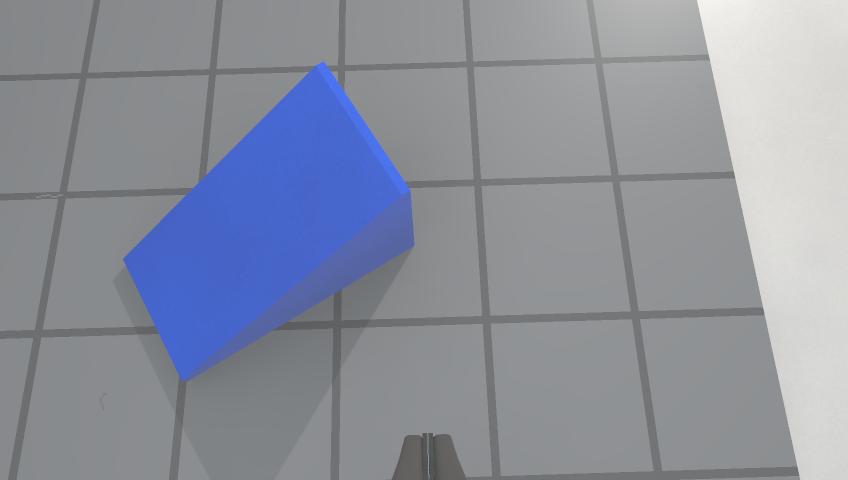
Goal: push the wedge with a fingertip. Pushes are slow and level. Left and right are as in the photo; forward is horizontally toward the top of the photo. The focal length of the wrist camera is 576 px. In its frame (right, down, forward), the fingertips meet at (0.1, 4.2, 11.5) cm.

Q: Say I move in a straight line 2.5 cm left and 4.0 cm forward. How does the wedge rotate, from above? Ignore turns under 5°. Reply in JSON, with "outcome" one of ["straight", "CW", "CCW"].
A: {"outcome": "straight"}

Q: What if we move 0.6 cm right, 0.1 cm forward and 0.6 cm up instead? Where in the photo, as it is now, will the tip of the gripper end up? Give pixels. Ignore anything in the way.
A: (461, 443)
